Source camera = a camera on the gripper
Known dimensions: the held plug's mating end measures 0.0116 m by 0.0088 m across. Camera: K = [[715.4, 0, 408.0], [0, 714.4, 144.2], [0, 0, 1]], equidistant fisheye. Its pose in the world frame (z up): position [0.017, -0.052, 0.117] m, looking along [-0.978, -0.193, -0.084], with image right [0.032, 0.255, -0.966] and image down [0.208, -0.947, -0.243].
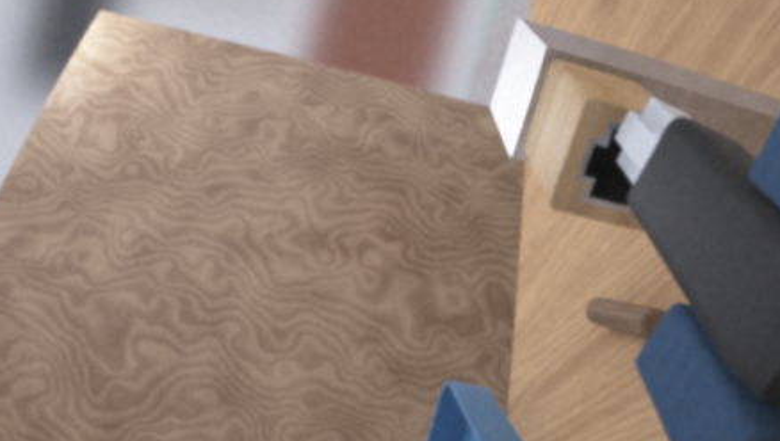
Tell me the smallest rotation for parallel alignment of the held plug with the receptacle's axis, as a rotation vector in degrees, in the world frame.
[0, -2, 2]

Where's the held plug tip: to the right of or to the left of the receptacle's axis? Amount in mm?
3.2 mm right

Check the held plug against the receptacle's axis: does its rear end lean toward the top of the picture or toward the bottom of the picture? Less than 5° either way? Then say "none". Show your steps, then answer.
Leading end at (650, 136)
30 mm back along its center line: (727, 225)
If it were straight, that would be at (726, 215)
The difference has a component of 11.0 px toward the bottom of the picture
At about 7.64 px/mm, that's 11.0 / 7.64 = 1.4 mm
Its rear end leans asin(1.4 / 30) = 3° that way, so its leading end points toward the top of the picture
So: none

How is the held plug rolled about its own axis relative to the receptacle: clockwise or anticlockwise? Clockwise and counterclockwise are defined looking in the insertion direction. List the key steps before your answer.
Across its leading end, its midline runs from (633, 167) to (667, 104)
Matched to the receptacle, that would run from (637, 168) to (663, 102)
So it's rolled about 8° clockwise
So: clockwise

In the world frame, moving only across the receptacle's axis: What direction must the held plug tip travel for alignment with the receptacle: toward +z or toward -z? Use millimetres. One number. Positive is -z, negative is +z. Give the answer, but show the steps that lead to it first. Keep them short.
Move to the right ≈ -3.2 mm, along [0.03, 0.26, -0.97]
Move toward the bottom of the picture ≈ 6.9 mm, along [-0.12, -0.96, -0.26]
z: -3.2 × -0.97 + 6.9 × -0.26 = 1.3 mm
So: -1.3

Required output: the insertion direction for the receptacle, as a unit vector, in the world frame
[-0.99, 0.13, 0.00]

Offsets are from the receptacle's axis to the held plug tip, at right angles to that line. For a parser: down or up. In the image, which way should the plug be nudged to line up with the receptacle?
down

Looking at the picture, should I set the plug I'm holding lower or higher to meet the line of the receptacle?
lower

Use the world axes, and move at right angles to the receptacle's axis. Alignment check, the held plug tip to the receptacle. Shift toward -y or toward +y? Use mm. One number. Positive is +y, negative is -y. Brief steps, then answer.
Move to the right ≈ -3.2 mm, along [0.03, 0.26, -0.97]
Move toward the bottom of the picture ≈ 6.9 mm, along [-0.12, -0.96, -0.26]
y: -3.2 × 0.26 + 6.9 × -0.96 = -7.5 mm
So: -7.5

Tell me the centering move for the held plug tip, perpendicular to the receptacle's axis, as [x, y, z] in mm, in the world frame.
[-0.9, -7.4, 1.3]
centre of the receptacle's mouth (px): (620, 168)
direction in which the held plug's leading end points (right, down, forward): [-0.02, -0.37, 0.93]
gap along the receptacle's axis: 3.8 mm
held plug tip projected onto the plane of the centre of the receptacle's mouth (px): (643, 128)
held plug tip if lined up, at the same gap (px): (627, 176)
